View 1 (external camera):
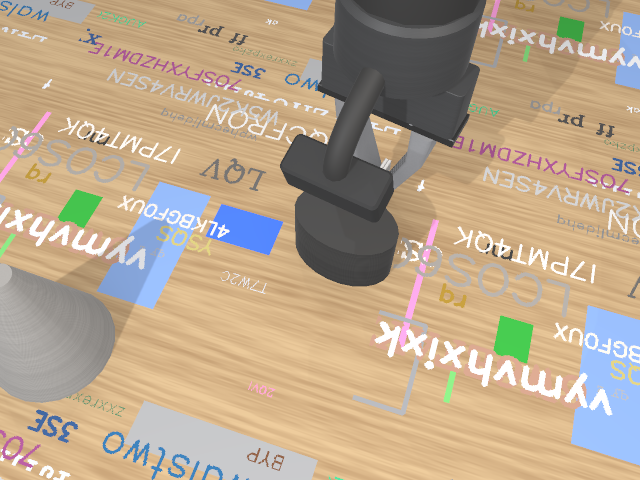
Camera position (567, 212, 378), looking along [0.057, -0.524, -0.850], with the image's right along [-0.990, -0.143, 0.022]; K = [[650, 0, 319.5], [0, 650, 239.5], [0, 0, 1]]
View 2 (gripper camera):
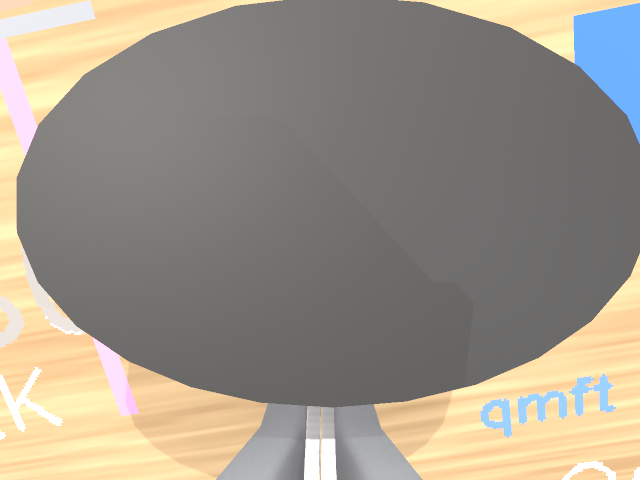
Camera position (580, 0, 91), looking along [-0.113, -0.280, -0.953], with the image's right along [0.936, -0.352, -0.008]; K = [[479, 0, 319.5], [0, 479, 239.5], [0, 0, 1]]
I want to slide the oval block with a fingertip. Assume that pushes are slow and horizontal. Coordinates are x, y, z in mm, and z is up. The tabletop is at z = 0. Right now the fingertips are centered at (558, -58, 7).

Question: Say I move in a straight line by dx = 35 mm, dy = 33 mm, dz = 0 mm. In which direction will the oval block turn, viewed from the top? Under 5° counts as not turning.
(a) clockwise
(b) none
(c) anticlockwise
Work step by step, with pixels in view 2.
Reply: The push goes from (320, 403) to (437, 200).
In view 2, it goes mostly up.
The center of mass is at (329, 190). Projected to the push's height, it's at (328, 174).
The push's line passes right of the center of mass.
Pushing up, right of the center of mass, turns it counterclockwise.
Answer: c
